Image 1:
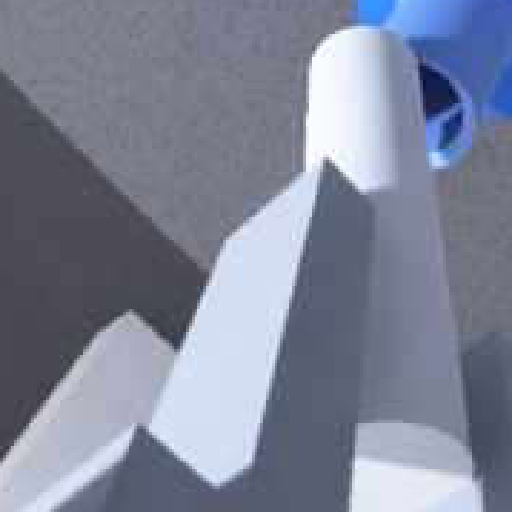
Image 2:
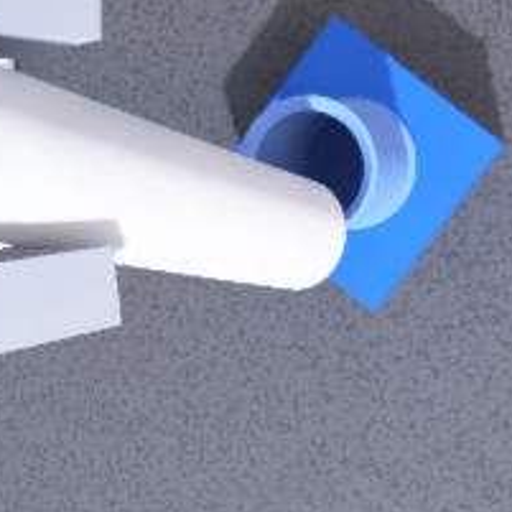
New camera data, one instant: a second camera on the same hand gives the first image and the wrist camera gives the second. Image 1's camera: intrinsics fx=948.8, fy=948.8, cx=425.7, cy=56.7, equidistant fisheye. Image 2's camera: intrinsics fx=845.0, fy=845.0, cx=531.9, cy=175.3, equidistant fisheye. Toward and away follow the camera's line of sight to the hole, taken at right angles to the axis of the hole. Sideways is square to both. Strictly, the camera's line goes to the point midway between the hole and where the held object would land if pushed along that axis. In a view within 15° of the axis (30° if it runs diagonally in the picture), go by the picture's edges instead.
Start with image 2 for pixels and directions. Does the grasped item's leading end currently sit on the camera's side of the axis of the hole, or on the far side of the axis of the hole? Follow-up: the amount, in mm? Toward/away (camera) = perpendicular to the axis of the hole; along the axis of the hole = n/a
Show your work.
Image 2: tip at [297, 233], hole at [306, 167]
Image 1: tip at [364, 73], hole at [407, 112]
Let g be the gap along the axis, d the offset away from image 2's camera, and s the offset downward in image 2
s ≈ 13.6 mm
In image 2 it looks 3.3 mm out along the axis: 0.27 g + 0.95 d - 0.13 s = 3.3
In image 1 it looks -2.7 mm out along the axis: 0.61 g - 0.78 d - 0.16 s = -2.7
Solving: g = 4.4 mm, d = 4.1 mm
Answer: 4.1 mm to the far side
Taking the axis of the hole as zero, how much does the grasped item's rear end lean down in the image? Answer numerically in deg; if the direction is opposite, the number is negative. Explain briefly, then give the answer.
Tip at [297, 233]
50 mm back along its center line: [142, 194]
If it were straight, that would be at [213, 265]
The difference has a component of 86.0 px up in the image
At about 6.14 px/mm, that's 86.0 / 6.14 = 14.0 mm
Its rear end leans asin(14.0 / 50) = 16° that way, so its tip points down in the image
Answer: -16
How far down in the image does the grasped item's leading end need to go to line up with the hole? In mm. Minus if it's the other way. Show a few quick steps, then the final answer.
Tip at [297, 233], hole at [306, 167]
Gap along the axis ≈ 4.4 mm
Pushed straight in, it lands at [303, 231]
Its miss has a component of 61.6 px down in the image
Scale that way ≈ 4.53 px/mm
Offset = 61.6 / 4.53 = 13.6 mm
Answer: -13.6
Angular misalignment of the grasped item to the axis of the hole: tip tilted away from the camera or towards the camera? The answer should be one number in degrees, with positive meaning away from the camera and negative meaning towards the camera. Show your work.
Tip at [297, 233]
50 mm back along its center line: [142, 194]
If it were straight, that would be at [213, 265]
The difference has a component of 60.9 px away from the camera
At about 5.4 px/mm, that's 60.9 / 5.4 = 11.3 mm
Its rear end leans asin(11.3 / 50) = 13° that way, so its tip points towards the camera
Answer: -13
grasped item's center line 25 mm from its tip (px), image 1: [367, 137]
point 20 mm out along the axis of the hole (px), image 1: [378, 162]
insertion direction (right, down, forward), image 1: [0.29, -0.48, 0.83]
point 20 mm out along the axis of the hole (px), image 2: [279, 170]
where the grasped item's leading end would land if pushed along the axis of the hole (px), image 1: [371, 64]
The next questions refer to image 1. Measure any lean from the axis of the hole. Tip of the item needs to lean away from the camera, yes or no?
No
